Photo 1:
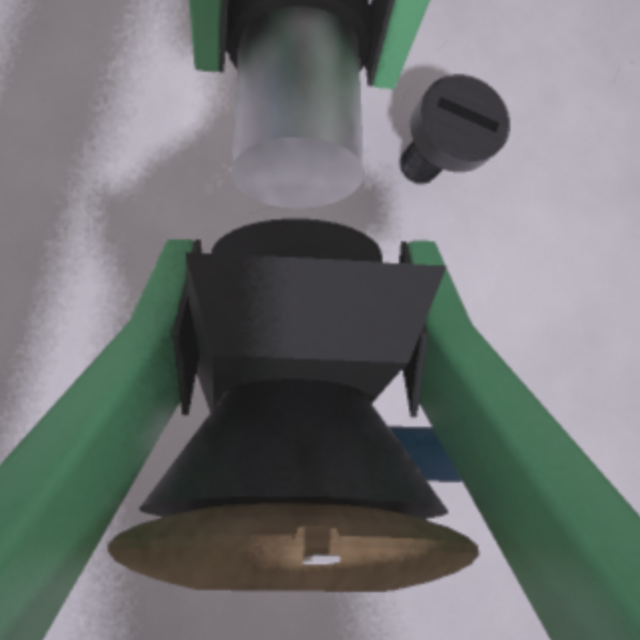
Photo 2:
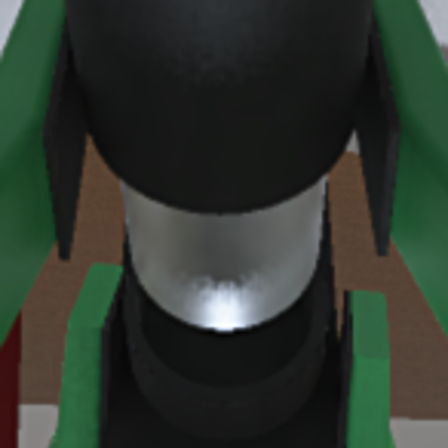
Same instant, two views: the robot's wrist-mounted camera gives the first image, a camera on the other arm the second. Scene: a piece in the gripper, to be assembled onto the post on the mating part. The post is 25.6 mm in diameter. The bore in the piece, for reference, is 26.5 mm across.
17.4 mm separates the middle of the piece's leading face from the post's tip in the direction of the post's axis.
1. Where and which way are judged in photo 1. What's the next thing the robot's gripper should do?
It's lined up and straight, so slide it straight on.
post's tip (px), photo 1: (297, 175)
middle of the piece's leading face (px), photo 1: (296, 257)
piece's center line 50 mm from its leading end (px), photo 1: (293, 571)
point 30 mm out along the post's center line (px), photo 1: (295, 325)
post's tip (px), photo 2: (224, 238)
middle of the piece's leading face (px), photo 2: (226, 298)
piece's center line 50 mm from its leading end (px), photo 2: (229, 427)
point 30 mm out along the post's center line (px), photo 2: (226, 336)
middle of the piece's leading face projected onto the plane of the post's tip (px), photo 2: (224, 238)
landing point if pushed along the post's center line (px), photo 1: (297, 175)
